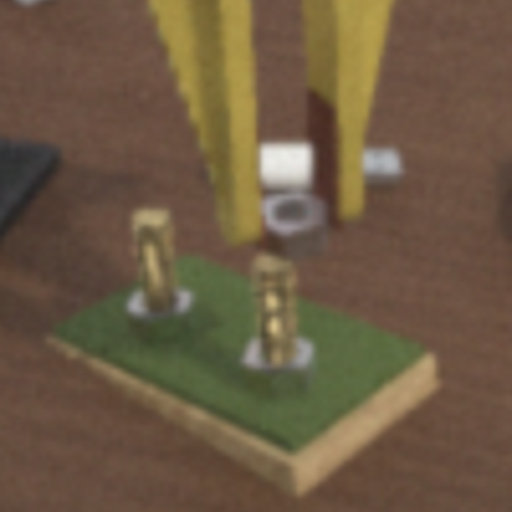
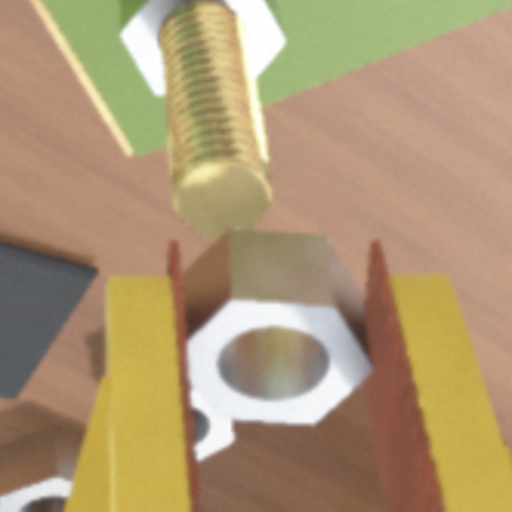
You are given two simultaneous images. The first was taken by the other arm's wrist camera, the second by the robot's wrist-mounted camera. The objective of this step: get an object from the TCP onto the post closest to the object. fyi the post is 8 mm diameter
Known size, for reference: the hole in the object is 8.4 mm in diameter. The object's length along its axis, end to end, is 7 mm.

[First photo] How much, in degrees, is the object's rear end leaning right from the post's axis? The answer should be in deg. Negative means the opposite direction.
0
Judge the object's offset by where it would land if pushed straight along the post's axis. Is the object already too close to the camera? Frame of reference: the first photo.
Yes
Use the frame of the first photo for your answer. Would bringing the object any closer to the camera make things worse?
Yes
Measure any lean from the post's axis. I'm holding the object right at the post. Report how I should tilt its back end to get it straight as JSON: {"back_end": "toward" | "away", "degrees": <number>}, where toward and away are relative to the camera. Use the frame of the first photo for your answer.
{"back_end": "away", "degrees": 6}
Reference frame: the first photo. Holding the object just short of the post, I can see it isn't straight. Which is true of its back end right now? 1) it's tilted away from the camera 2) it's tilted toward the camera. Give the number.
2
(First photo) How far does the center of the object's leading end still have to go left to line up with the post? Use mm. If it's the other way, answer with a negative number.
4.2
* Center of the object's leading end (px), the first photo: (293, 241)
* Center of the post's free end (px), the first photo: (272, 262)
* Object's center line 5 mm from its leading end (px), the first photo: (291, 219)
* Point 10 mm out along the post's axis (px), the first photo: (269, 215)
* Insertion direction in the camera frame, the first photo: [0.05, 0.91, 0.40]
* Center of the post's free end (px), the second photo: (222, 201)
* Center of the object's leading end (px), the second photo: (267, 287)
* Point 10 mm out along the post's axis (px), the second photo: (234, 298)
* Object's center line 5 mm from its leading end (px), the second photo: (271, 343)
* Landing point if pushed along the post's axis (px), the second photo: (260, 236)
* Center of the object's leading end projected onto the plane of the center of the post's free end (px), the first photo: (294, 266)
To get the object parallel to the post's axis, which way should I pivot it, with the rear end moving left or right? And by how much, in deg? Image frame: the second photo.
3° right
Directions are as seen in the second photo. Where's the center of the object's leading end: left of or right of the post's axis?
Right
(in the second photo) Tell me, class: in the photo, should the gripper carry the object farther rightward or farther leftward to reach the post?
It should carry it farther leftward.
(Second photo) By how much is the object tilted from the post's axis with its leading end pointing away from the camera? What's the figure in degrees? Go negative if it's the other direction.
-5
